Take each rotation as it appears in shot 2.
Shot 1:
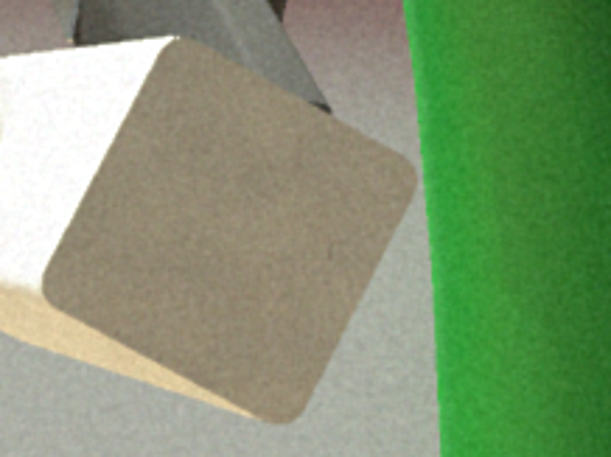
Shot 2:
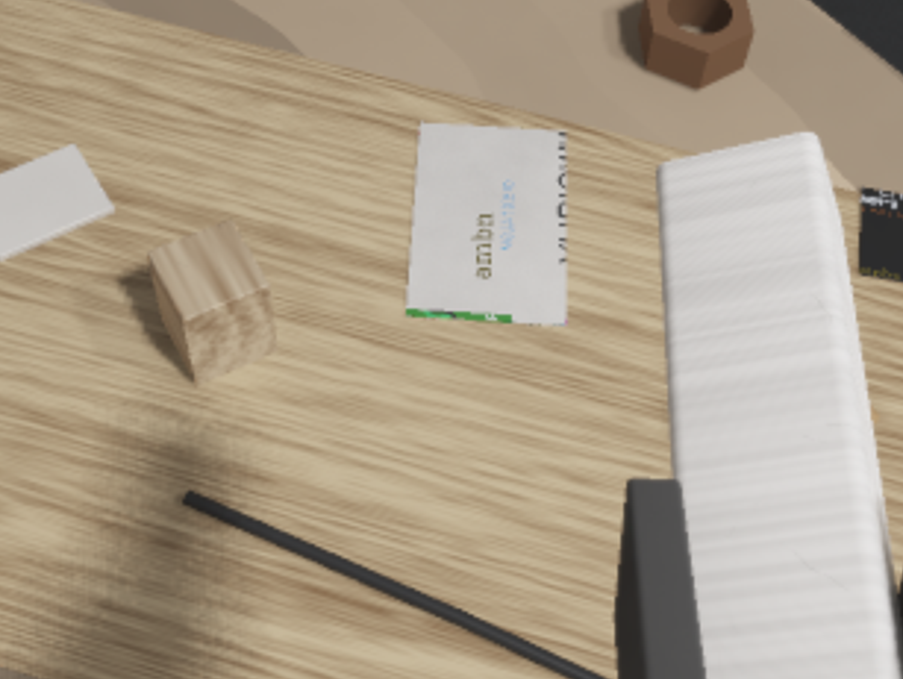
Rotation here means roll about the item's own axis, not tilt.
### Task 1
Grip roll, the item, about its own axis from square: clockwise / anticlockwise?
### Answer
Anticlockwise
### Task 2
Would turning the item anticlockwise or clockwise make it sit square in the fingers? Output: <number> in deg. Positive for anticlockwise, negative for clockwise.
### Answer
-21
